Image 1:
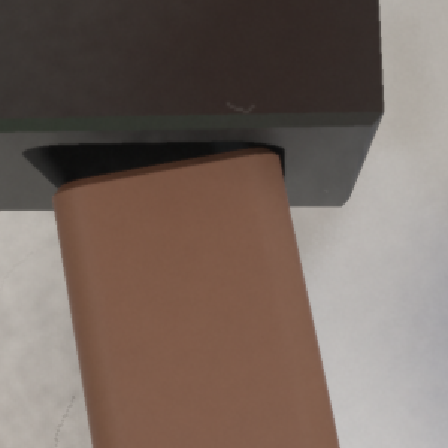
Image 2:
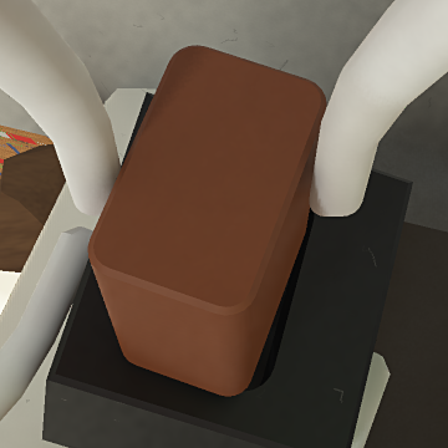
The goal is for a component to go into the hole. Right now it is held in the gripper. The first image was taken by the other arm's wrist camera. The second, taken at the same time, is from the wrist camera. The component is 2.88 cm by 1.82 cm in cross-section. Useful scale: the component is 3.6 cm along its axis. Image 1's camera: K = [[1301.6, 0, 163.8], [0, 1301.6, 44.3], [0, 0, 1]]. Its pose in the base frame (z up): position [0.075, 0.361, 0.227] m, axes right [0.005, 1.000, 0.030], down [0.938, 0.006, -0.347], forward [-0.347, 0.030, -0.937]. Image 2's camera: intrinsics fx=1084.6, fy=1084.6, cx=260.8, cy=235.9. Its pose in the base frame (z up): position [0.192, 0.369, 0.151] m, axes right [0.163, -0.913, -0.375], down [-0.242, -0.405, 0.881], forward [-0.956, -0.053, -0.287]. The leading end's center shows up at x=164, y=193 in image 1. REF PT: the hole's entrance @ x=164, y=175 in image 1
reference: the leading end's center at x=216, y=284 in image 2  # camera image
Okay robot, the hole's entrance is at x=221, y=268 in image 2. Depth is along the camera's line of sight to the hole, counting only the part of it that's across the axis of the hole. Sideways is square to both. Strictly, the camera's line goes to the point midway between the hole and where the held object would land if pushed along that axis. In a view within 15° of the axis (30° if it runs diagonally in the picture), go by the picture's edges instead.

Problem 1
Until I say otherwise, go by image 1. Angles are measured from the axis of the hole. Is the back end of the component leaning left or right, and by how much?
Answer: Right, 10°
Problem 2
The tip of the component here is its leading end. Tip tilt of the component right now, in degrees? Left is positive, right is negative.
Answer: +10°
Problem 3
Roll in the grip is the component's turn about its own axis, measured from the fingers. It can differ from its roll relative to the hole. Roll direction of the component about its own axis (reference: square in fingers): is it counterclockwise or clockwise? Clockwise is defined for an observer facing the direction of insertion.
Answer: clockwise
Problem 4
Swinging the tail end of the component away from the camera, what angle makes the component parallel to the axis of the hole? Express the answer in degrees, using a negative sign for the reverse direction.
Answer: 1
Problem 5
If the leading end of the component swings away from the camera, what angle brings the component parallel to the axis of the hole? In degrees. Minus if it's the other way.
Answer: -1
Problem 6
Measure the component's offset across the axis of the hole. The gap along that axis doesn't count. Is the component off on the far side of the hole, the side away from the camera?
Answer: No
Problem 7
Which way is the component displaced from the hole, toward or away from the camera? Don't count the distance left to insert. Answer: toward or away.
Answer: toward
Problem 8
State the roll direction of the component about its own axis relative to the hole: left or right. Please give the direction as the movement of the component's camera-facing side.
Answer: right
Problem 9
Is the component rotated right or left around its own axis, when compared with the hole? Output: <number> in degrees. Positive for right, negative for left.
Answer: 5
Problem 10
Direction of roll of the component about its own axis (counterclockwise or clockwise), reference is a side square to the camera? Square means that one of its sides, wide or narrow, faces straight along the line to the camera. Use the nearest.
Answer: clockwise
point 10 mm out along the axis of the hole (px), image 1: x=164, y=288
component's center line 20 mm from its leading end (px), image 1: x=208, y=428
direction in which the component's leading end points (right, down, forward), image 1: [-0.18, -0.95, 0.27]
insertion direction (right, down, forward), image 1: [0.00, -0.97, 0.26]
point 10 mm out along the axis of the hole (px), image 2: x=234, y=245
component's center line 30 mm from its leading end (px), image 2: x=211, y=195
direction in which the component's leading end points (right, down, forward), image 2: [-0.02, 0.37, 0.93]
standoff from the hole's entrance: 2.1 mm
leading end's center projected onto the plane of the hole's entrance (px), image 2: x=213, y=288
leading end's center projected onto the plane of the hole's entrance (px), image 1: x=164, y=169
